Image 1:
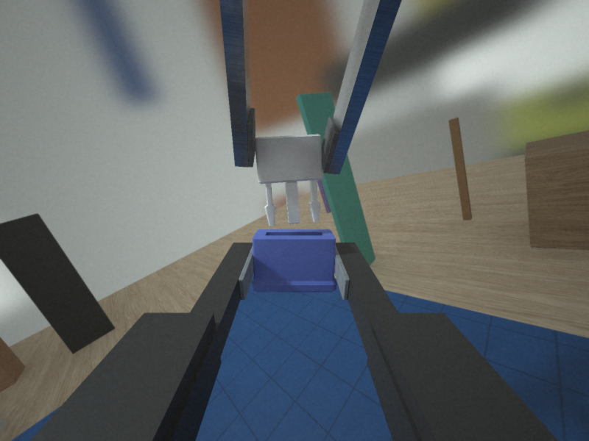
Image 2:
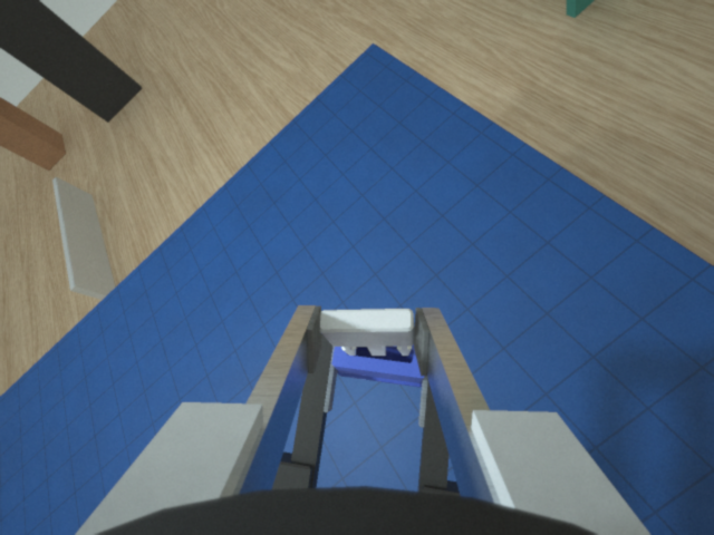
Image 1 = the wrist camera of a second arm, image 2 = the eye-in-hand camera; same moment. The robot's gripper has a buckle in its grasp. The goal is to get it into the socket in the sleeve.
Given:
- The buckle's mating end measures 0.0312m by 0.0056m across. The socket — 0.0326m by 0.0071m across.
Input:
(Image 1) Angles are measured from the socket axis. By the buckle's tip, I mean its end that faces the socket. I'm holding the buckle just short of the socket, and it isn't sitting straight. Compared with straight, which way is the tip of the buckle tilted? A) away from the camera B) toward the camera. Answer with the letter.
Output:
B
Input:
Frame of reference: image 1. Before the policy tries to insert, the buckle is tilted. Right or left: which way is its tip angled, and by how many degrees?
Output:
Right, 4 degrees
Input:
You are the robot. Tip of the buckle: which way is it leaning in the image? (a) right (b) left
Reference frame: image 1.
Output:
a
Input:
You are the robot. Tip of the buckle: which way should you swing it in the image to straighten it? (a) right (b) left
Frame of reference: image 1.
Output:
b
